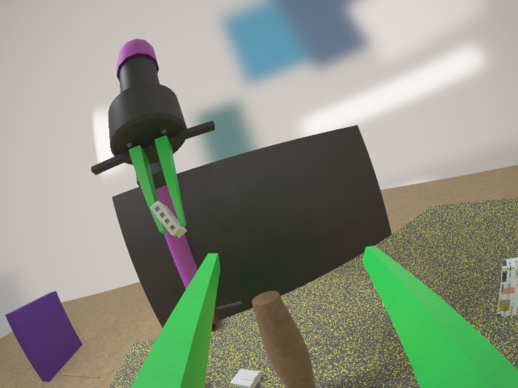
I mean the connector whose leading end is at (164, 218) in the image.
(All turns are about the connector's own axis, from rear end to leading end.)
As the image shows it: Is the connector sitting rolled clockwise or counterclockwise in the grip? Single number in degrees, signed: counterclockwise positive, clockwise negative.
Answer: 20
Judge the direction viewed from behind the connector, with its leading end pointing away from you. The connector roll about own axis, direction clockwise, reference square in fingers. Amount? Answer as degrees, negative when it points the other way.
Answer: 20
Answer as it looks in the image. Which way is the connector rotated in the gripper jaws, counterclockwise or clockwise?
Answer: Counterclockwise
